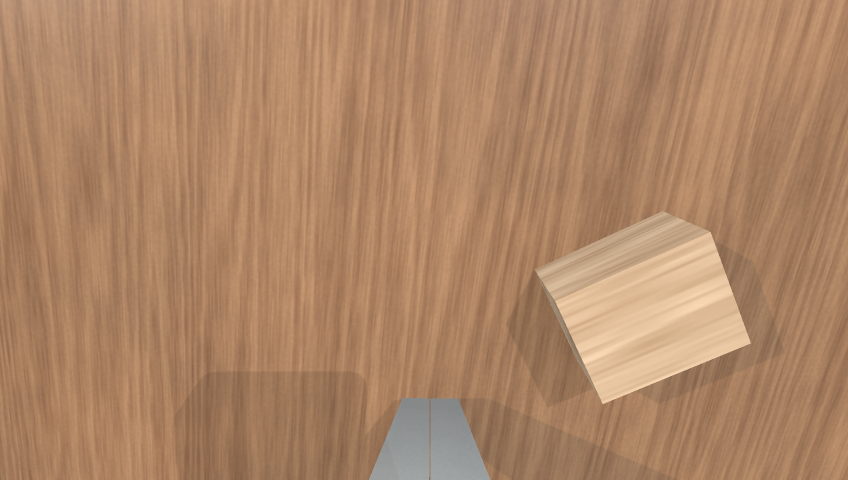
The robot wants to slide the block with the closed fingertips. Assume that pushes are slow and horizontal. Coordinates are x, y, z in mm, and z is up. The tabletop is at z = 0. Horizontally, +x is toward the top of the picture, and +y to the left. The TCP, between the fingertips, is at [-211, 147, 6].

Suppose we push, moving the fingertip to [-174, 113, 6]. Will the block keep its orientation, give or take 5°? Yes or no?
No

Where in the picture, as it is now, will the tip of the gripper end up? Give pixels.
[596, 257]
